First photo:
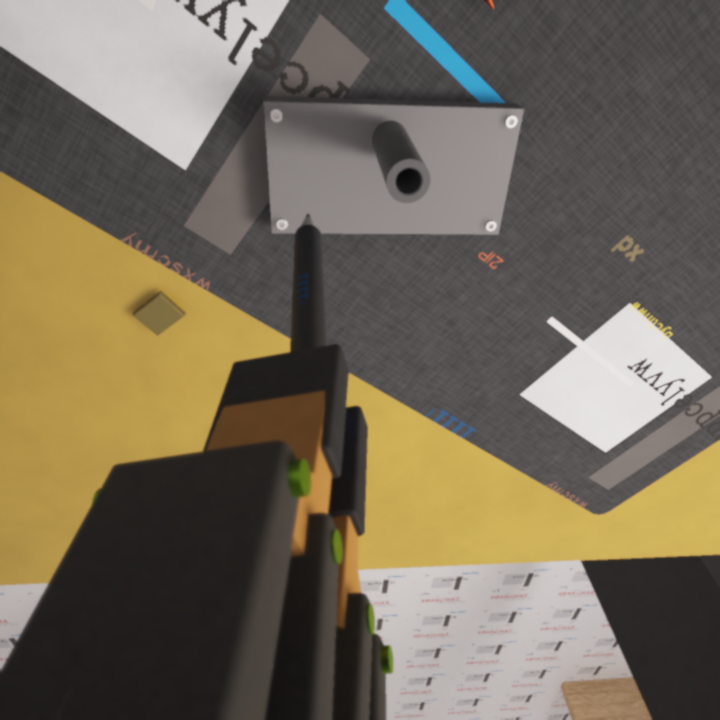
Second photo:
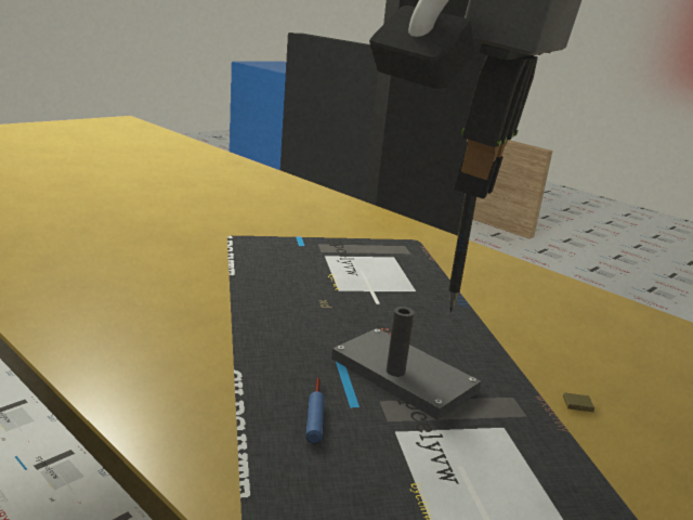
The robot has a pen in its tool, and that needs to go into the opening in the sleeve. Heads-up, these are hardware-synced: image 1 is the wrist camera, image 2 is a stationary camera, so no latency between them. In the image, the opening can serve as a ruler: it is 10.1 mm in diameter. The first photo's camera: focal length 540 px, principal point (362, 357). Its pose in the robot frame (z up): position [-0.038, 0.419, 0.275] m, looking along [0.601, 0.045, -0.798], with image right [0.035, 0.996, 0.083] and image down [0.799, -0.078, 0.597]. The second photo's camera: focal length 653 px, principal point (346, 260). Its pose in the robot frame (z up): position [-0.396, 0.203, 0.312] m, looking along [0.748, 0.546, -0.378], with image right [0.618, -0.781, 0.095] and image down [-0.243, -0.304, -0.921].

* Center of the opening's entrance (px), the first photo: (408, 181)
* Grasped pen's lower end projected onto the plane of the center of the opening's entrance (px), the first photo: (308, 202)
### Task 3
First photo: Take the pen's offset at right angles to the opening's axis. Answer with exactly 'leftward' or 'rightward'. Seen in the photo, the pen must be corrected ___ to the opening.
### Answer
rightward
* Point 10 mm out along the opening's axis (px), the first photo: (412, 190)
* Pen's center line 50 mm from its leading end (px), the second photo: (460, 255)
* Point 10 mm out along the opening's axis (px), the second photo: (405, 300)
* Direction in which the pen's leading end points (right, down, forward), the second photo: [-0.09, 0.92, 0.38]
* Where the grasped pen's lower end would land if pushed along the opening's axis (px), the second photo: (448, 326)
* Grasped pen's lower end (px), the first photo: (308, 214)
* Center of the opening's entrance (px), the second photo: (404, 311)
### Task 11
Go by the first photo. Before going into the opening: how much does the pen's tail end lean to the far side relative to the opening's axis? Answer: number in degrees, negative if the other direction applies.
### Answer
0.0
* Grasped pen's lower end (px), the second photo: (450, 312)
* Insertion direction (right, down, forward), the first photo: [-0.08, -0.60, 0.80]
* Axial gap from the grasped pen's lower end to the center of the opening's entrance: 12.2 mm
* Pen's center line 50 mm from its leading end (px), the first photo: (308, 279)
